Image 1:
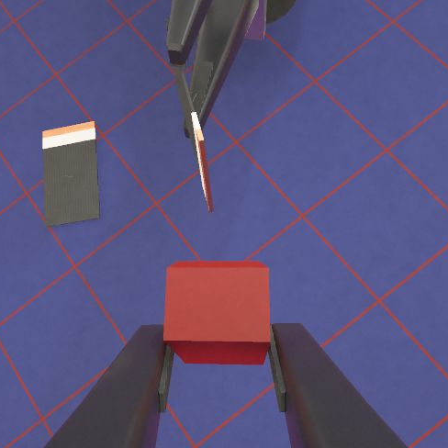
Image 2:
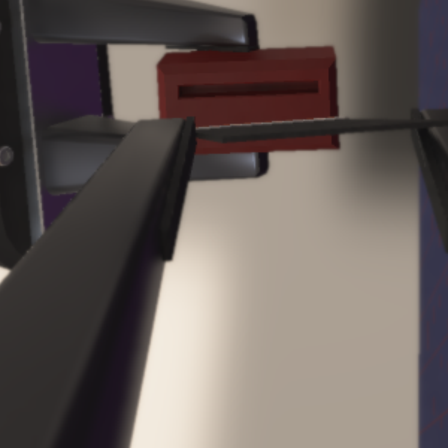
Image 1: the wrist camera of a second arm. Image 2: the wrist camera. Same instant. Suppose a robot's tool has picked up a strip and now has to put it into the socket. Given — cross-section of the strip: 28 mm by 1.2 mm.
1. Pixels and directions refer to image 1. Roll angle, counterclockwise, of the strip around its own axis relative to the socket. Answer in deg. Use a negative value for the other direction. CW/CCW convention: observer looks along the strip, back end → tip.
0
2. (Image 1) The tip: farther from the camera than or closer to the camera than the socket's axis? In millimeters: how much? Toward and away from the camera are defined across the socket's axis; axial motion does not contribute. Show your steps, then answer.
Image 1: tip at (207, 179), socket at (203, 283)
Image 2: tip at (256, 126), socket at (248, 89)
Let g be the gap along the axis, d the offset away from image 1's camera, and s the offset to the right in image 1
s ≈ 0.2 mm
In image 1 it looks 26.7 mm out along the axis: 0.97 g - 0.25 d = 26.7
In image 2 it looks 2.7 mm across the axis (right is positive): 0.94 d + 0.34 s = 2.7
Solving: g = 28.2 mm, d = 2.8 mm
=> Farther, 2.8 mm
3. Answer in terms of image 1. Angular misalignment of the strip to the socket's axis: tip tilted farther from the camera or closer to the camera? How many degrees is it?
Closer, 16°
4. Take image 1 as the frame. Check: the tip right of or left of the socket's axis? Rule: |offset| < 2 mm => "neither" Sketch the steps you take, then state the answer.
Tip at (207, 179), socket at (203, 283)
Gap along the axis ≈ 28.3 mm
Pushed straight in, it lands at (204, 286)
Its miss has a component of 0.9 px right
Scale that way ≈ 4.27 px/mm
Offset = 0.9 / 4.27 = 0.2 mm
=> neither
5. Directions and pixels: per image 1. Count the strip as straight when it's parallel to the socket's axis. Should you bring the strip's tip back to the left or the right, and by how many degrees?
The left, 13°
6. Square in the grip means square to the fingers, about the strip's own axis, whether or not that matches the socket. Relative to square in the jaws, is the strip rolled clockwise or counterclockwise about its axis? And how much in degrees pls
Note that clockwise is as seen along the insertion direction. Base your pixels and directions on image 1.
Counterclockwise, 2°
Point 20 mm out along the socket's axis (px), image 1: (205, 204)
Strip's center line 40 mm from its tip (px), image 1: (179, 82)
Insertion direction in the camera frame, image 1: [-0.03, 0.93, -0.36]
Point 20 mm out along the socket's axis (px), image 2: (243, 114)
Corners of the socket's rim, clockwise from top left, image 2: (178, 86), (318, 81), (319, 93), (179, 98)
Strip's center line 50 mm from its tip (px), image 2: (336, 130)
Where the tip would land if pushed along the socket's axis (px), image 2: (262, 89)
